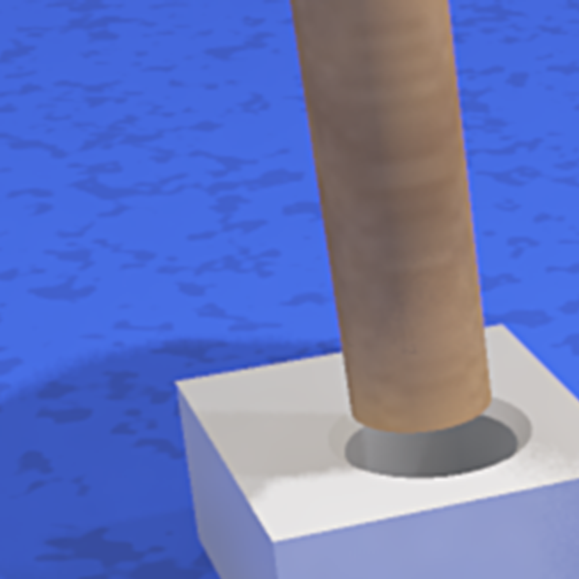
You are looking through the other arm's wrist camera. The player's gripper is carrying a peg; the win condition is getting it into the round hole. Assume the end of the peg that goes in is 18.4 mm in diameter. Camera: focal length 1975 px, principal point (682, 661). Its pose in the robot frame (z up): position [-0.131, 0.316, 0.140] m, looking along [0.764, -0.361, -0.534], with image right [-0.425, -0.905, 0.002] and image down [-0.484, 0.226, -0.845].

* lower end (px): (421, 403)
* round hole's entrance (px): (430, 432)
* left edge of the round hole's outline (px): (343, 437)
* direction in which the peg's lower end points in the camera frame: [0.05, 0.86, 0.51]
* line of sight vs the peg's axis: 68°
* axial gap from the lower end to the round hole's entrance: 0.0058 m
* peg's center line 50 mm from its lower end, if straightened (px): (392, 12)
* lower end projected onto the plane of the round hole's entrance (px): (424, 443)

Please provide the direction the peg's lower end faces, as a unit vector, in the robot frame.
[-0.05, -0.04, -1.00]

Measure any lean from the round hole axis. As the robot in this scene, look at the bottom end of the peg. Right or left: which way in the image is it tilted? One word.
right

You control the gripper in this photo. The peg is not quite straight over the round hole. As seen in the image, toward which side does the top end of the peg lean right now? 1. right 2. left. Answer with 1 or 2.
2

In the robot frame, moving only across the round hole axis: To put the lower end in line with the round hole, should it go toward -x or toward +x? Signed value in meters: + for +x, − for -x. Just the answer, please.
0.0029

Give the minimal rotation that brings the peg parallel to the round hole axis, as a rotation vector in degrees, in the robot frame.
[2, -3, 0]

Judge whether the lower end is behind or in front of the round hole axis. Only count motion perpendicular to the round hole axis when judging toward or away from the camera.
in front

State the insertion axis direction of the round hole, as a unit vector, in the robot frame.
[0.00, 0.00, -1.00]

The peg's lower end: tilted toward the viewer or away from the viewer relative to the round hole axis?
toward

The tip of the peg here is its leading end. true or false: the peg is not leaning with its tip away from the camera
true
